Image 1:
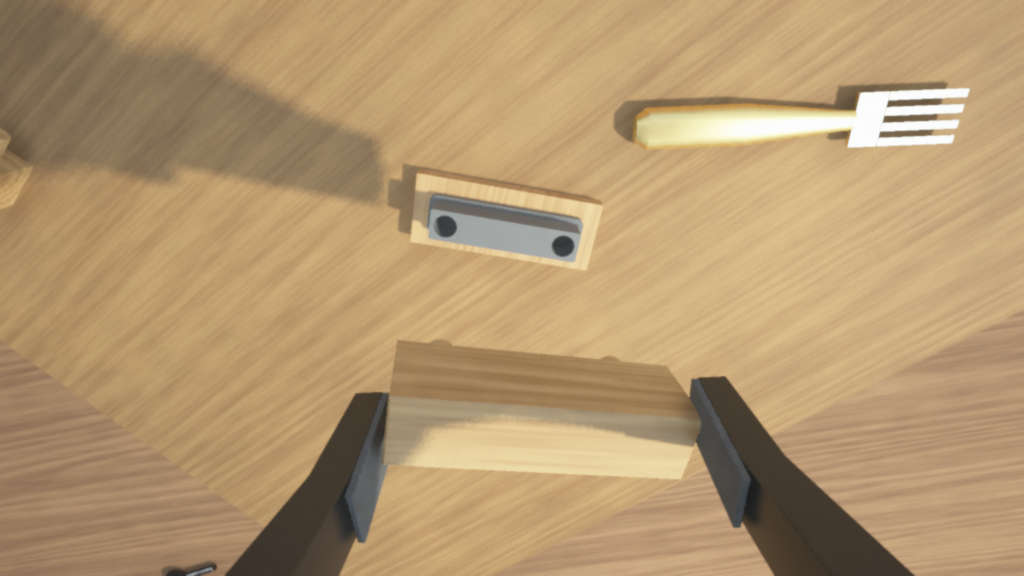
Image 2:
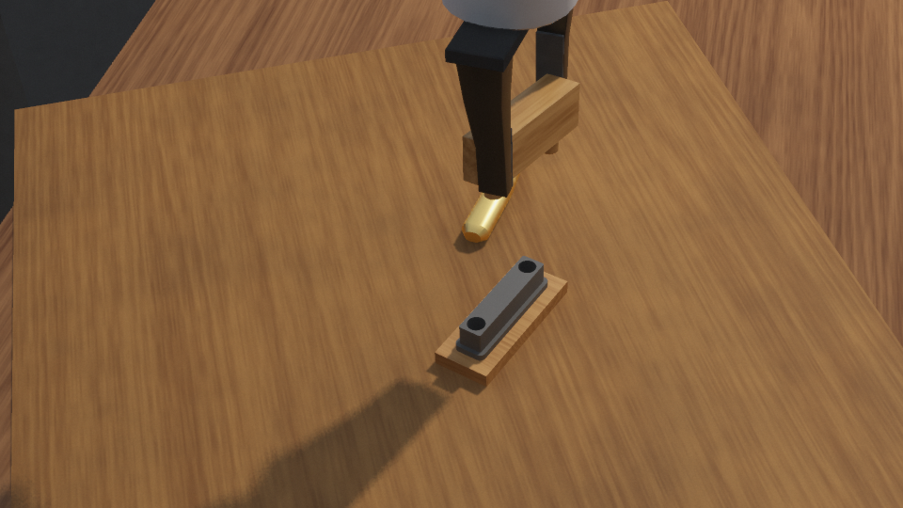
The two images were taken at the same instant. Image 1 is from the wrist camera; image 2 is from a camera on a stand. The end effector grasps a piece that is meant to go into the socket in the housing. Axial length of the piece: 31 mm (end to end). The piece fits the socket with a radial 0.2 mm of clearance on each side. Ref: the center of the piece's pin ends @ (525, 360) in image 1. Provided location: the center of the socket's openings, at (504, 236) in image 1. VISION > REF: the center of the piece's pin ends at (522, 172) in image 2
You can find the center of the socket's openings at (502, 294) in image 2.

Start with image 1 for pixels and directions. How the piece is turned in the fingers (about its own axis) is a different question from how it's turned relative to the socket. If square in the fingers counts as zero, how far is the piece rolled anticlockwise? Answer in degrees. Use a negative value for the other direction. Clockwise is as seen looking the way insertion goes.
-13.9
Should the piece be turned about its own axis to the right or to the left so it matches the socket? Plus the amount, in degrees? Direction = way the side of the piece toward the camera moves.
left, 0.8°
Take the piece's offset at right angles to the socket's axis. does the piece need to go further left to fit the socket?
yes
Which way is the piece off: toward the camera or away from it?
Away from the camera, 7.5 mm.
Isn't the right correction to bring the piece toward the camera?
Yes
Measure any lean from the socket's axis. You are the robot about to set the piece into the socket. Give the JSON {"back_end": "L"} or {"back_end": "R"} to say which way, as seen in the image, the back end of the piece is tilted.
{"back_end": "R"}
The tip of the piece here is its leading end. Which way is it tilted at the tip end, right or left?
left
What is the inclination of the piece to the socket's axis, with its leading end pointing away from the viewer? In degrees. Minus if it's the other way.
1.8
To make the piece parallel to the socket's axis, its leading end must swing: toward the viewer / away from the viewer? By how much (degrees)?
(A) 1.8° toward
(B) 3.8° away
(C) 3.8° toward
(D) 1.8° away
A
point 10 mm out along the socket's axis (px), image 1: (504, 246)
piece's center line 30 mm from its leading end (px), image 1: (547, 439)
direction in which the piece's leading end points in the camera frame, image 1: [-0.13, -0.42, 0.90]
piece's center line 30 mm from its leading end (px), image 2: (523, 110)
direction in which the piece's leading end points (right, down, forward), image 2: [0.02, 0.82, 0.57]
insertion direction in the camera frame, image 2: [0.04, 0.74, 0.67]
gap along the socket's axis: 69.0 mm
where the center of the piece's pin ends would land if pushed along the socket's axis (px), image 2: (523, 289)
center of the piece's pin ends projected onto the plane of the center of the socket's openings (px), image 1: (522, 255)
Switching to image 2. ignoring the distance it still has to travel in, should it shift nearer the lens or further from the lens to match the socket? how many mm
nearer the lens, 3.2 mm
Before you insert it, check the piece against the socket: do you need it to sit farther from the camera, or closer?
Closer
